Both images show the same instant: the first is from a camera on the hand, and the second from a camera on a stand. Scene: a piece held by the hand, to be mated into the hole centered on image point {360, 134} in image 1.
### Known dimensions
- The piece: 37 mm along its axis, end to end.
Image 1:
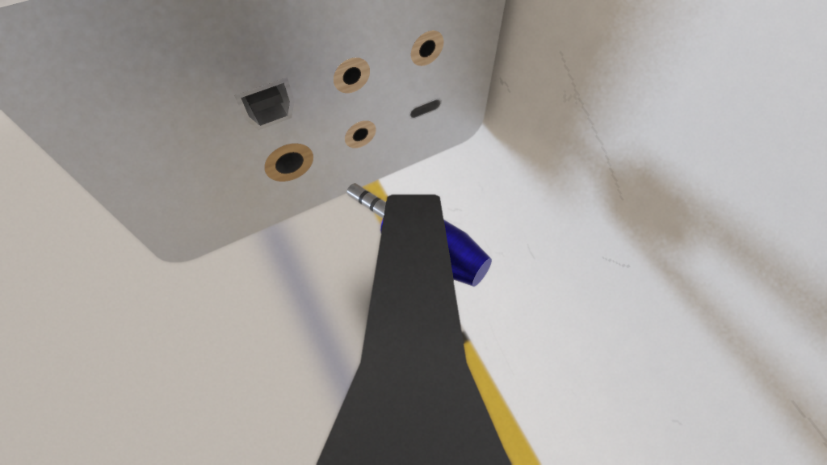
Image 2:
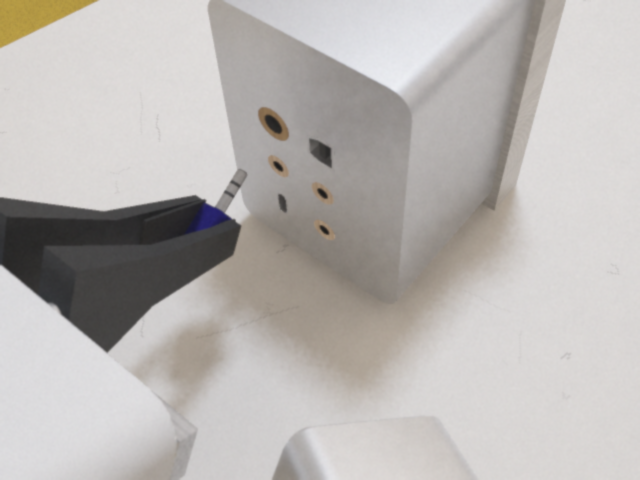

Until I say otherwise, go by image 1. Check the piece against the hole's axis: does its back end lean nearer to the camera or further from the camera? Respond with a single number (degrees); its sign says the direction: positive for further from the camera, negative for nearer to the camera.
0

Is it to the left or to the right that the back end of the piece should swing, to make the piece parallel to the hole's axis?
left

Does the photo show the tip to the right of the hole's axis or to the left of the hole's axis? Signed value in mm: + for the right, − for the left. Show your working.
Tip at (350, 188), hole at (360, 134)
Gap along the axis ≈ 13.0 mm
Pushed straight in, it lands at (328, 151)
Its miss has a component of 36.4 px to the left
Scale that way ≈ 4.06 px/mm
Offset = 36.4 / 4.06 = 9.0 mm
Answer: -9.0

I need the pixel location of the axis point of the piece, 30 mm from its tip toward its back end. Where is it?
(455, 255)

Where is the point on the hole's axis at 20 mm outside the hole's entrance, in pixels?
(398, 191)

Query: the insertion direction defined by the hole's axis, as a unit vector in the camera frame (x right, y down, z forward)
[-0.49, -0.74, 0.45]

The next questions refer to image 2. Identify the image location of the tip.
(243, 170)

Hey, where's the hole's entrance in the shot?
(278, 166)

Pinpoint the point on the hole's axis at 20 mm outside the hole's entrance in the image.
(234, 206)

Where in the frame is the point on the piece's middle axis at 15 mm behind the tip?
(217, 214)

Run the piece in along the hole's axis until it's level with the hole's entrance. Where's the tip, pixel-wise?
(272, 144)

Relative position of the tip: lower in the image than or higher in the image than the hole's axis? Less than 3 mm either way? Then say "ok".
higher
